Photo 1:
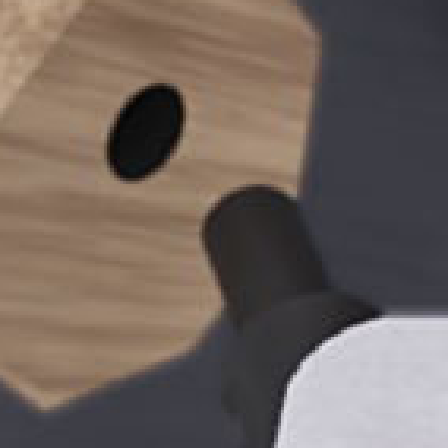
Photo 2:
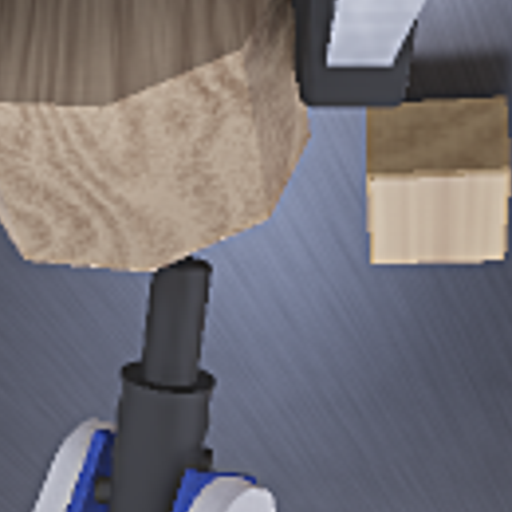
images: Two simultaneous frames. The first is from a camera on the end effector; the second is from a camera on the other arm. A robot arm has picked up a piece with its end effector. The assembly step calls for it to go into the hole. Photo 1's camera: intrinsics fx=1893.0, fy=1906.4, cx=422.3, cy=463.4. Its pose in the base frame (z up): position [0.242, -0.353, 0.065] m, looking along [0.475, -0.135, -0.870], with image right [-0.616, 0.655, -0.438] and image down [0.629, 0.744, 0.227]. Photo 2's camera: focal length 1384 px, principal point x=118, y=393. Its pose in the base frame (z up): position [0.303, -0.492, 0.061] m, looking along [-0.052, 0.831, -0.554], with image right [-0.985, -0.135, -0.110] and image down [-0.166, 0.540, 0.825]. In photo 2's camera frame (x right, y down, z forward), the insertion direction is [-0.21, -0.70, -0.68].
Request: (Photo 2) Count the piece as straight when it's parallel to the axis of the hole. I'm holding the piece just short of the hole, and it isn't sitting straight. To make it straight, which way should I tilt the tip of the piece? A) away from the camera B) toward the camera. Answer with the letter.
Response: B
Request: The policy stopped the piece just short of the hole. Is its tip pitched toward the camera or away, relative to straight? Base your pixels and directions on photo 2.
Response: Its tip is pitched away from the camera.
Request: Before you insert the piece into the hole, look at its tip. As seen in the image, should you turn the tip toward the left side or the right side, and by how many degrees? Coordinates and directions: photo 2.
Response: The left side, 20 degrees
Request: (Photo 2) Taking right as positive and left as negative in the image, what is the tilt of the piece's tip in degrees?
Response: 20°
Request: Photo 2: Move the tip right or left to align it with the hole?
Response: right
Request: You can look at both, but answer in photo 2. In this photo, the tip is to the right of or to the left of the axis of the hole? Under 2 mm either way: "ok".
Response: ok
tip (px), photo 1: x=250, y=225
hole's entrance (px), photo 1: x=146, y=133
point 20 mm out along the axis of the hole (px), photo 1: x=392, y=284
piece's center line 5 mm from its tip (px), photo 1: x=273, y=279
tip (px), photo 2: x=183, y=262
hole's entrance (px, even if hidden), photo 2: x=178, y=180
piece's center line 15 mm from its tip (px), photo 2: x=165, y=400
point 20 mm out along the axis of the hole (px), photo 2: x=213, y=332
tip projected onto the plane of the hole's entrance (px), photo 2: x=164, y=184
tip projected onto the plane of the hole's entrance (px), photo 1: x=136, y=153
